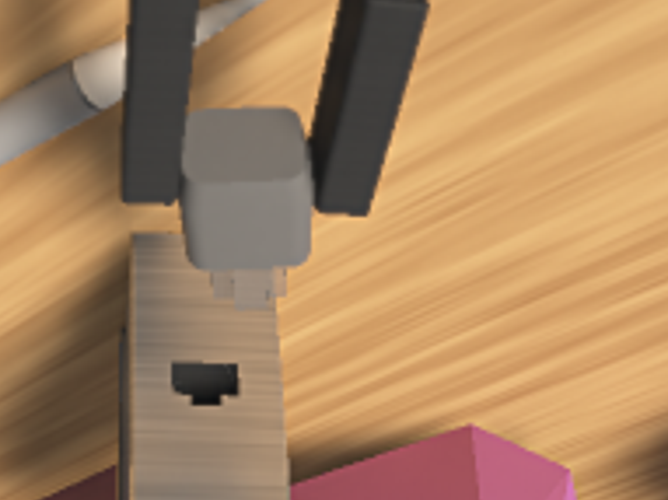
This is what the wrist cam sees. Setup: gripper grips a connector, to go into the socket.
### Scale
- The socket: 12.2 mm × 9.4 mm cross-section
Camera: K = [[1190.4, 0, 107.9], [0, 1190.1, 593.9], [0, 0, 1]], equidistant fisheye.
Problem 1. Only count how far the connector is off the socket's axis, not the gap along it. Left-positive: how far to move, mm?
4.3 mm
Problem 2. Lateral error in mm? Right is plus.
4.3 mm
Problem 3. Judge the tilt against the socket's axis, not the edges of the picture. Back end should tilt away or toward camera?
away
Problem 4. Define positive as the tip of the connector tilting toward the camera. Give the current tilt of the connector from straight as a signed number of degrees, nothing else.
-10
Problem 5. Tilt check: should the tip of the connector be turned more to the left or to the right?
left
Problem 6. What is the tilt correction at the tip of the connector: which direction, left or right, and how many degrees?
Left, 7°
